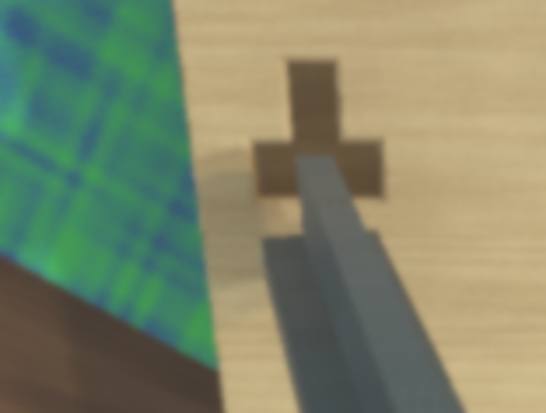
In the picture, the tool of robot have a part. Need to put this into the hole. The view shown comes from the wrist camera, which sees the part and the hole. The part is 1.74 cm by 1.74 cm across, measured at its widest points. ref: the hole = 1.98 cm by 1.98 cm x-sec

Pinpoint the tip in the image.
(317, 214)
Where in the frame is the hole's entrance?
(314, 133)
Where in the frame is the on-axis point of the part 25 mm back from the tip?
(343, 282)
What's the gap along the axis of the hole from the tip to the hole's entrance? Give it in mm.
Unclear when looking along the axis: about 6 to 25 mm. A side view would help.
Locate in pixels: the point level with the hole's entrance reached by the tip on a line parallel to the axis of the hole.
(323, 197)
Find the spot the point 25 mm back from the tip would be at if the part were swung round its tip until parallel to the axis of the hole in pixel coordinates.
(297, 268)
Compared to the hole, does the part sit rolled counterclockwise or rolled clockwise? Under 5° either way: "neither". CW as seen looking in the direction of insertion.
neither
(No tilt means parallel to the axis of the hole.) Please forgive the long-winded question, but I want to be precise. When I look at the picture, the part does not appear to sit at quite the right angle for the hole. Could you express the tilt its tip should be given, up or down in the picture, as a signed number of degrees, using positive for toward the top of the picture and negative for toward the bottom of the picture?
-5°
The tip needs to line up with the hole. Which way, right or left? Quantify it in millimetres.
left, 0.9 mm
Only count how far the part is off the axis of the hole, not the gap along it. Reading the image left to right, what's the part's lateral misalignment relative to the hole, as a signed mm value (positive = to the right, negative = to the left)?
+0.9 mm
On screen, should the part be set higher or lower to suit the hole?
higher
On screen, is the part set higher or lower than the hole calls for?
lower
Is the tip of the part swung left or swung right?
It's swung left.
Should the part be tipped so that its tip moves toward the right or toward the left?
Its tip should move toward the right.
